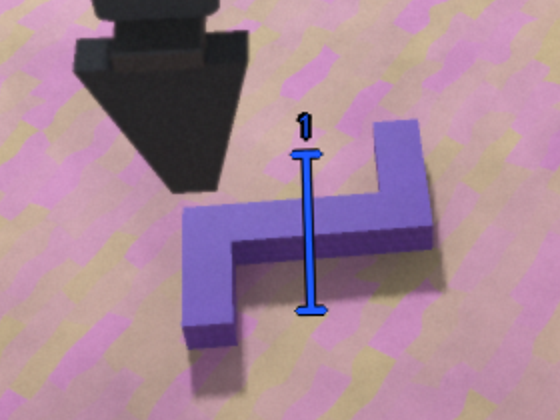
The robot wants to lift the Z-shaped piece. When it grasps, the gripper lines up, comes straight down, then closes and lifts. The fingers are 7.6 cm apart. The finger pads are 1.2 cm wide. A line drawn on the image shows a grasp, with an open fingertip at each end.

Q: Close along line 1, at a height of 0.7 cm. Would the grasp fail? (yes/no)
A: no
